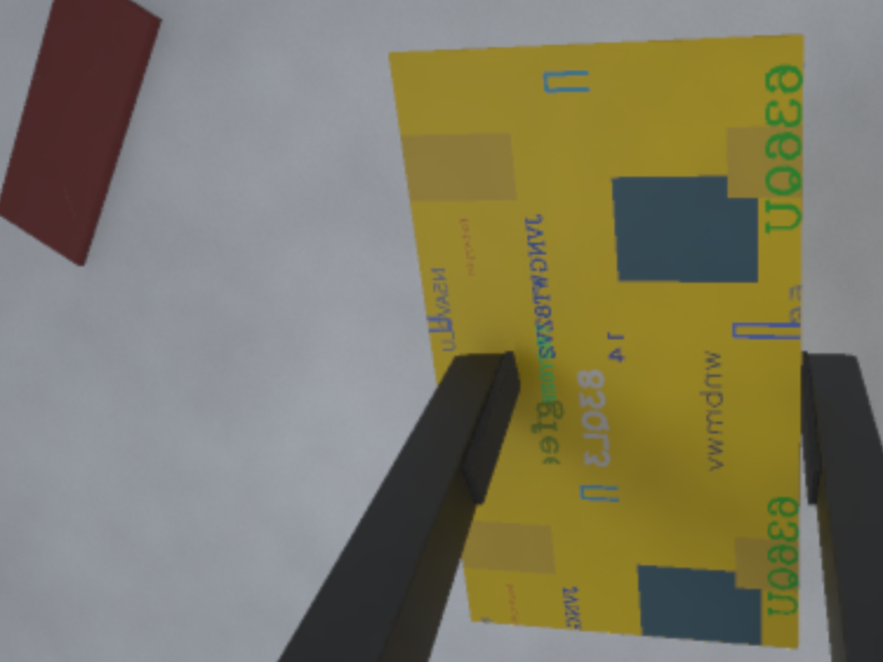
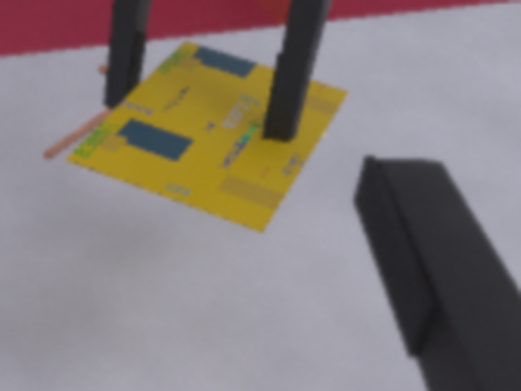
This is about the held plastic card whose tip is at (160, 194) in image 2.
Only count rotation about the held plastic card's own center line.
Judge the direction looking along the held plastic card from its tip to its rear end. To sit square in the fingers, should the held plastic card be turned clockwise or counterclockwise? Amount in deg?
9.5° counterclockwise
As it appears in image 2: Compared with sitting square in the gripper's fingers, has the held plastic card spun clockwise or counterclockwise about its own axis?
Clockwise
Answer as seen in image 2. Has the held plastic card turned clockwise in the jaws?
Yes
